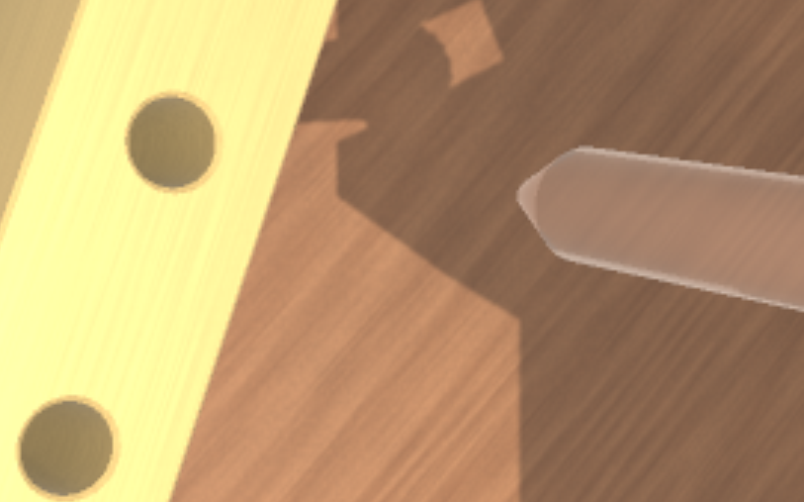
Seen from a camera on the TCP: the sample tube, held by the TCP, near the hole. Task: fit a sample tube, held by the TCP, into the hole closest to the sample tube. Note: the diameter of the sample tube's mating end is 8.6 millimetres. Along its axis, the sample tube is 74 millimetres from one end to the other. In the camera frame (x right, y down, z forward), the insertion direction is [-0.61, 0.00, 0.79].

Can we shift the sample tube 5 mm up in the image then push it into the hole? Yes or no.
No. Swing the sample tube's rear end 5.5° up in the image, pivoting on its tip. Then make that move, and guide it straight in.
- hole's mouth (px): (175, 142)
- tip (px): (529, 194)
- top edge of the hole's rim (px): (173, 96)
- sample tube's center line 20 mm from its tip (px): (680, 221)
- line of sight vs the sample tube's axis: 32.3°
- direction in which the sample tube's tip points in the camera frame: [-0.61, -0.09, 0.78]
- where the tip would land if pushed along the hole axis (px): (176, 195)
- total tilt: 5.5°
